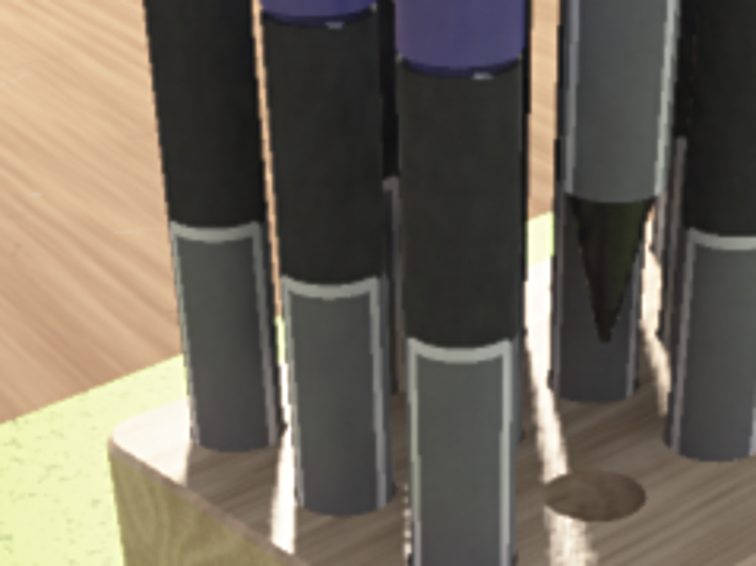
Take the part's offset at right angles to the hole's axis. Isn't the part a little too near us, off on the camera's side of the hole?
No
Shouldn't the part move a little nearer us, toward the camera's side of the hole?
Yes
